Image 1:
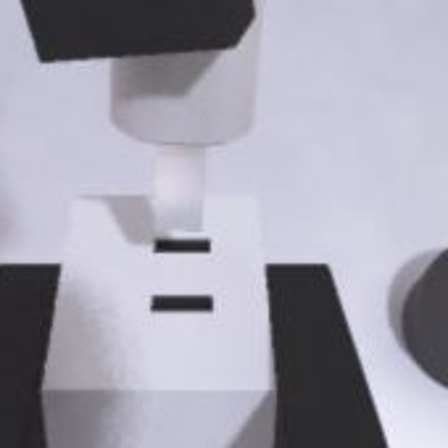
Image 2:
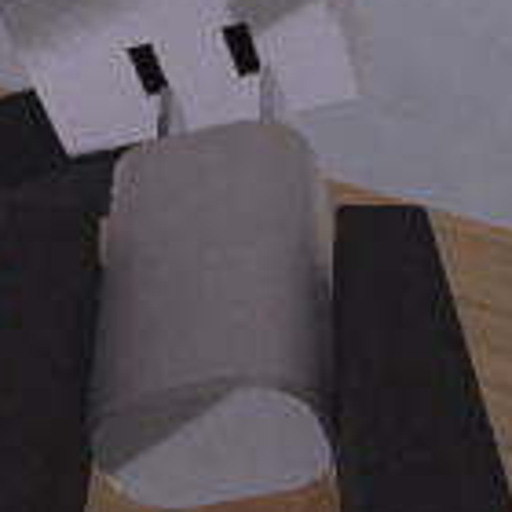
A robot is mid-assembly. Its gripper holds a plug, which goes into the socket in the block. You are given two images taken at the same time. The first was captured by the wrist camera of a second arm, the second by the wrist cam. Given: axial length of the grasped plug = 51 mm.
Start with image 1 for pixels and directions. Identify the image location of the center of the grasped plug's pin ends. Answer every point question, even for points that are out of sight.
(178, 202)
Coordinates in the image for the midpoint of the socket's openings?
(182, 273)
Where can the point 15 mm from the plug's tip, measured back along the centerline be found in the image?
(182, 106)
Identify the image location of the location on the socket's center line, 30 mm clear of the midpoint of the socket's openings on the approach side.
(181, 81)
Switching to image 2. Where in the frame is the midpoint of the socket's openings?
(195, 60)
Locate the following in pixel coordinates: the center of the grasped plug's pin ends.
(223, 93)
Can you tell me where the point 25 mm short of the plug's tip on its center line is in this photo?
(218, 243)
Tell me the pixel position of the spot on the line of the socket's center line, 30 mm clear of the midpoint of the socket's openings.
(176, 224)
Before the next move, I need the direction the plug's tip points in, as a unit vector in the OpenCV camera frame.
[0.00, -0.64, 0.77]
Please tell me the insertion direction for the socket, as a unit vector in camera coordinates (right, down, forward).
[0.03, -0.62, 0.79]
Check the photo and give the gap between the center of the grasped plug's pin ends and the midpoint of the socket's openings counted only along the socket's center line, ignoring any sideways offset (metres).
0.0088
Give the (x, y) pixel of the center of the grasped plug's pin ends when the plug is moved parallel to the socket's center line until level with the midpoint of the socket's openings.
(227, 49)
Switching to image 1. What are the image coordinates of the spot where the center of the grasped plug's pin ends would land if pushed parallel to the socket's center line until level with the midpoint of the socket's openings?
(178, 253)
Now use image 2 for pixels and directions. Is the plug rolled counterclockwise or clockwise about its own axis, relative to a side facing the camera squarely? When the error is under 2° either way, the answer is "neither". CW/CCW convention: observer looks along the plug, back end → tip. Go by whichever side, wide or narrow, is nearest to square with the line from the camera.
counterclockwise
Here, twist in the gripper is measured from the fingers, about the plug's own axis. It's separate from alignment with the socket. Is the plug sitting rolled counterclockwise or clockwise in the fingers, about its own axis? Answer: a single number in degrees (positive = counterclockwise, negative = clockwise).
17
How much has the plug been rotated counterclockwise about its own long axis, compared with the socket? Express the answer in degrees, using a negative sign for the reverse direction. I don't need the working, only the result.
0
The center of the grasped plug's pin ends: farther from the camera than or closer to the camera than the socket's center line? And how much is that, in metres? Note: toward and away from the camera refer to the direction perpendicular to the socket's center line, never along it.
0.0022 m closer
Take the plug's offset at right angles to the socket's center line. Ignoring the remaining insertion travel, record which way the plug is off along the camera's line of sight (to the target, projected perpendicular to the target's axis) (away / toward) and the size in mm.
Toward, 2.2 mm
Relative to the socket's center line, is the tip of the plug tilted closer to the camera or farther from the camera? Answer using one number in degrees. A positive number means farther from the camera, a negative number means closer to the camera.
-2
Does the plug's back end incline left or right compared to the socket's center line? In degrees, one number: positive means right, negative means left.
2
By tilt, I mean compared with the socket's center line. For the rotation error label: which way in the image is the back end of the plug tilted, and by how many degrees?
Right, 2°
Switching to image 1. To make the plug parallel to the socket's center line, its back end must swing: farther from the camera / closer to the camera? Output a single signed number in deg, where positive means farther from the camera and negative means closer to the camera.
-1
